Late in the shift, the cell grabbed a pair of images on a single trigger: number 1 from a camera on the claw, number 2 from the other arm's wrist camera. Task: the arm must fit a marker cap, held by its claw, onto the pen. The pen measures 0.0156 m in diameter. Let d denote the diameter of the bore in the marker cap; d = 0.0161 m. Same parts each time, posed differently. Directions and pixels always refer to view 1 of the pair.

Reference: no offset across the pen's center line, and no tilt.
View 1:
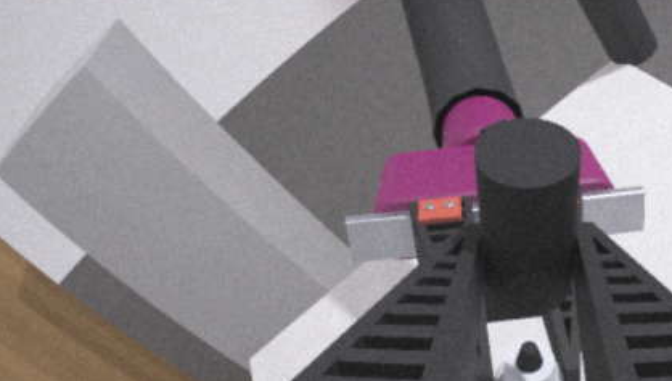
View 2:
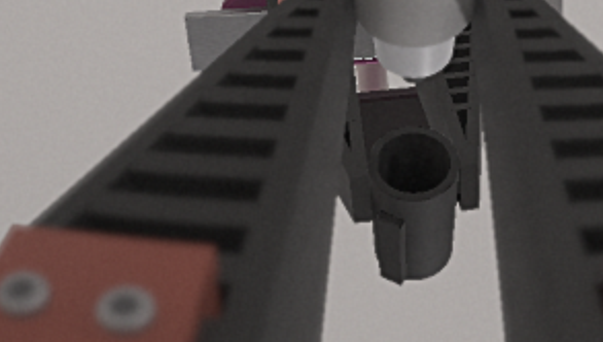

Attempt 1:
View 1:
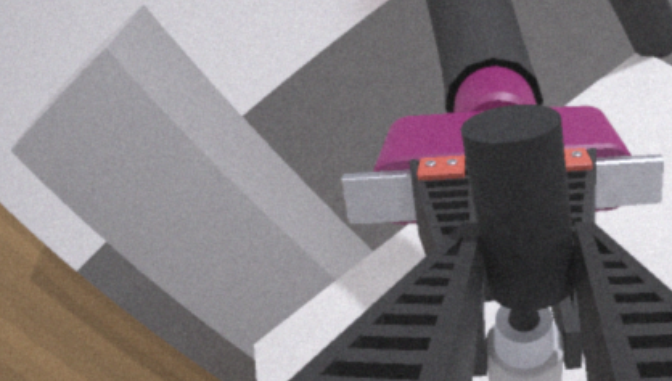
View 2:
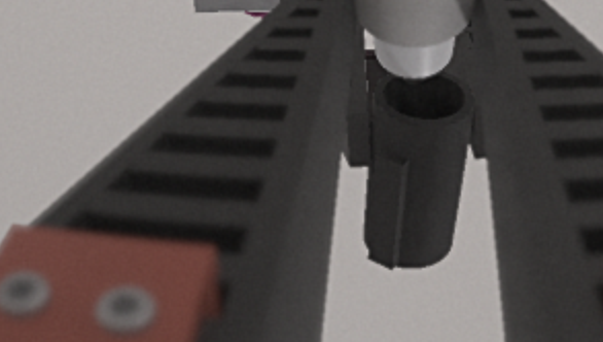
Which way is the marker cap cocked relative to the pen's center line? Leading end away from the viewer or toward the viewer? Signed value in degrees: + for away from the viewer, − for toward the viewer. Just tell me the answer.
-16
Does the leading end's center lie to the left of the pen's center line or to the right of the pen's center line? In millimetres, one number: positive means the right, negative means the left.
+2.1
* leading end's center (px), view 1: (532, 284)
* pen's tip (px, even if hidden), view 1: (523, 301)

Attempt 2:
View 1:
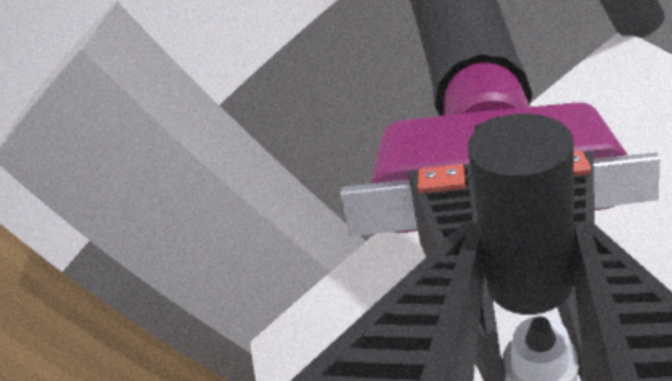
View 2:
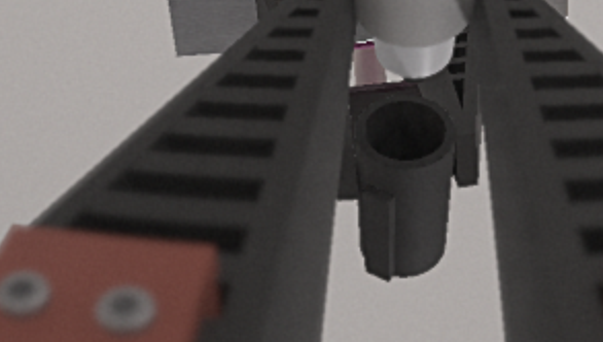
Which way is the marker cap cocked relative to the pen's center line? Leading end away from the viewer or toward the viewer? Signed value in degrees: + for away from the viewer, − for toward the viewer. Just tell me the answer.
-6
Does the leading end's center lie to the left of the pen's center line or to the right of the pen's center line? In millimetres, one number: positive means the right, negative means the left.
-2.3
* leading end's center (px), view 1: (530, 282)
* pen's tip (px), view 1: (540, 323)

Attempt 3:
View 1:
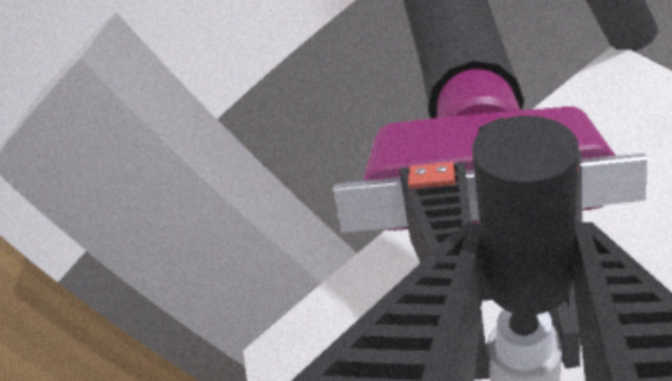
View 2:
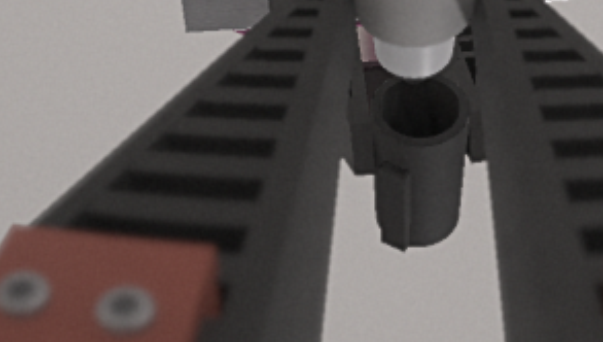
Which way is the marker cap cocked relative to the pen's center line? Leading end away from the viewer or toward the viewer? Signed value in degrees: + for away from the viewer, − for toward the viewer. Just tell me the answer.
-2
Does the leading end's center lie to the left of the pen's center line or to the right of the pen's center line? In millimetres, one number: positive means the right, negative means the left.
+1.4
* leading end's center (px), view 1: (529, 281)
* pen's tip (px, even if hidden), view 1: (523, 306)
